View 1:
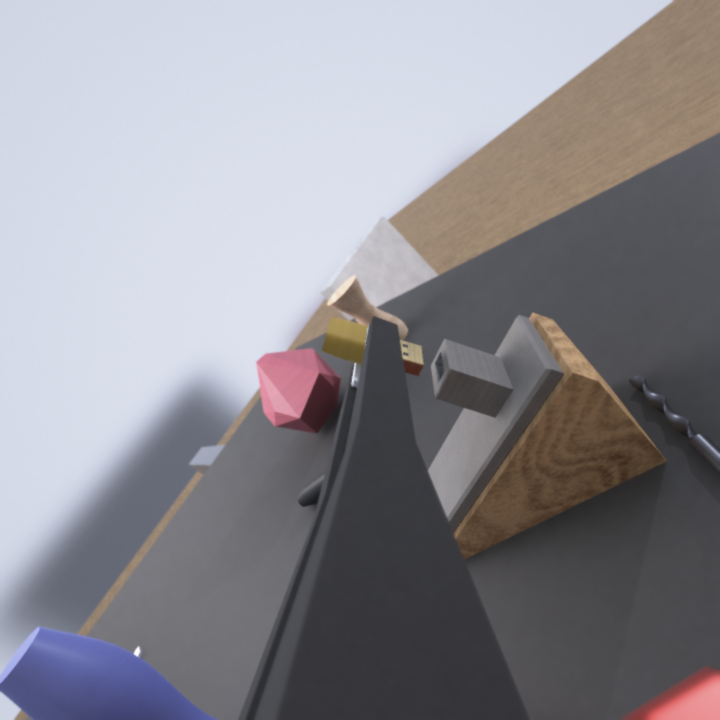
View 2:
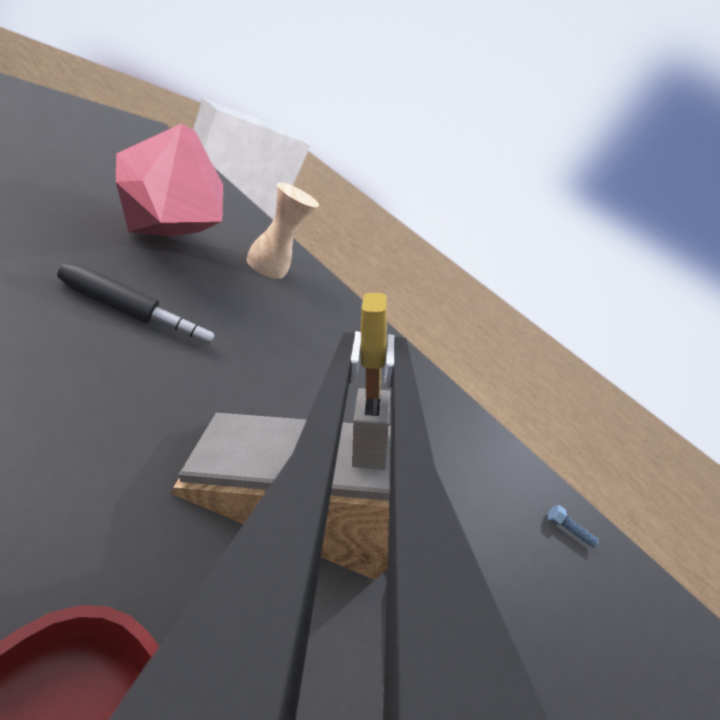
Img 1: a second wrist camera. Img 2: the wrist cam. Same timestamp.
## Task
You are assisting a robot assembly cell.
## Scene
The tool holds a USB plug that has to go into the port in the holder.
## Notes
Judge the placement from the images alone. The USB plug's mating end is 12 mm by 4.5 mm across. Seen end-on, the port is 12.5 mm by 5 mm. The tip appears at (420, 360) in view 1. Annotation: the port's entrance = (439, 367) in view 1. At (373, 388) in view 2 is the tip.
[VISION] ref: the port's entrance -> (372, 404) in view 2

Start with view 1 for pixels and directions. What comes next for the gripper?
Tilt the USB plug's back end 2° toward the top of the picture, pivoting on its tip. Then push it straight in.
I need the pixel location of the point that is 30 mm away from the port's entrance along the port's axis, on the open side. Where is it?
(348, 337)
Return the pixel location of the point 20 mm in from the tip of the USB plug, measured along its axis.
(359, 343)
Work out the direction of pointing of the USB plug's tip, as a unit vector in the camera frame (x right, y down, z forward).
[0.96, 0.27, 0.06]
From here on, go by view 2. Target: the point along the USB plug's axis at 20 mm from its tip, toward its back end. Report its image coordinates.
(374, 334)
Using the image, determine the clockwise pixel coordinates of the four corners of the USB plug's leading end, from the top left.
(367, 378), (381, 378), (379, 399), (365, 398)
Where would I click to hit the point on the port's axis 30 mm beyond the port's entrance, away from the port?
(377, 323)
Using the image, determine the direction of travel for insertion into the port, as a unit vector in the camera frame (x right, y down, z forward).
[-0.03, 0.87, 0.49]
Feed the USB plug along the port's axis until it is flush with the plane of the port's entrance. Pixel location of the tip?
(372, 404)
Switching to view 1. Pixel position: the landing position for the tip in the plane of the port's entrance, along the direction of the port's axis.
(439, 367)
